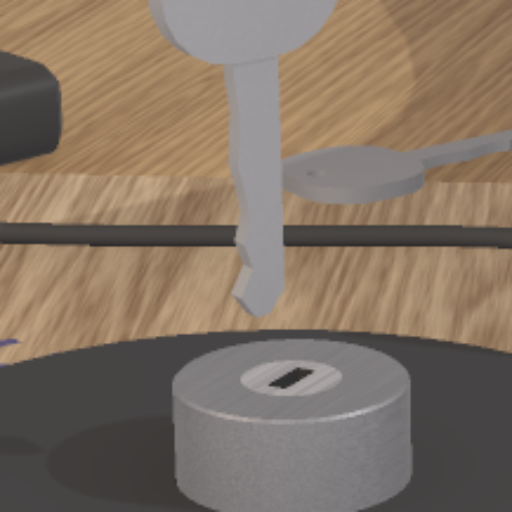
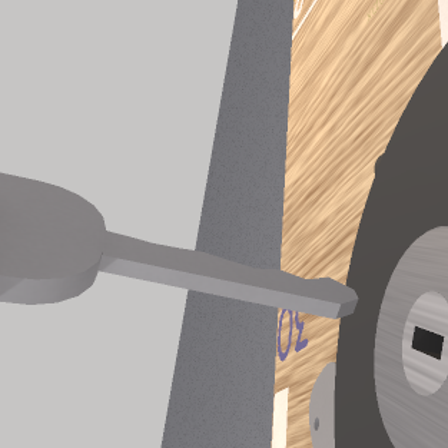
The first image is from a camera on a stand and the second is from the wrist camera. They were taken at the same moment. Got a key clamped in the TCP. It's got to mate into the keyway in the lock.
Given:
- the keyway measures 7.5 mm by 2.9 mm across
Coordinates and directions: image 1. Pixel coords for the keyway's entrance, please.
[291, 378]

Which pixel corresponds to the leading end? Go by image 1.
[257, 313]

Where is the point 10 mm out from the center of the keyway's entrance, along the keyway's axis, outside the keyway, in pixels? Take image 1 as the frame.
[289, 304]

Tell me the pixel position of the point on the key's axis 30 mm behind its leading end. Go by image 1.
[250, 84]

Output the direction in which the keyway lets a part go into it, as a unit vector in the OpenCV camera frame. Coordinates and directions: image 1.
[-0.02, 0.93, 0.37]

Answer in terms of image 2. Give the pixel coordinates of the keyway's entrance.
[427, 342]

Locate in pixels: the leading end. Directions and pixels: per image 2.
[353, 301]

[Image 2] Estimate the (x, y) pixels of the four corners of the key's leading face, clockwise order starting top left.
[354, 289], [358, 298], [353, 313], [348, 304]

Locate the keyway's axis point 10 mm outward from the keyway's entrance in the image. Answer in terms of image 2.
[352, 326]

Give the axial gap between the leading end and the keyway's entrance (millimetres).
9.2 mm

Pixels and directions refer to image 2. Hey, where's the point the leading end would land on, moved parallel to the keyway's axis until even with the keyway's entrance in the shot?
[419, 316]

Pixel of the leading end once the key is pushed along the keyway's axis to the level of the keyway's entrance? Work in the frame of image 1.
[260, 381]

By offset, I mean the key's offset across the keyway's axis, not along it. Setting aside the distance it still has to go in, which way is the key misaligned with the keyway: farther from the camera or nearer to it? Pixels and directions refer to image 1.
Nearer

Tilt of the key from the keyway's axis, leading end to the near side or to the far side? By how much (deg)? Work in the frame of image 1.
Far side, 1 degree

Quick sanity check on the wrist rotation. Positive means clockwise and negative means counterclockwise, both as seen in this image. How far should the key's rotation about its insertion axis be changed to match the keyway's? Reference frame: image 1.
-25°

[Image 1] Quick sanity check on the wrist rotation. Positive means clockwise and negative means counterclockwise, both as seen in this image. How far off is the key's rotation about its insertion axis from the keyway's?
25°

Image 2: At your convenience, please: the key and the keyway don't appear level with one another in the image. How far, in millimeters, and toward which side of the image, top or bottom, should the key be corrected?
Toward the bottom, 3.1 mm

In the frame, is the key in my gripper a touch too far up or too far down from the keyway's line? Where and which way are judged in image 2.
up

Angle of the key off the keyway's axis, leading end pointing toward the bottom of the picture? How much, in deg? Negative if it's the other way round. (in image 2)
-1
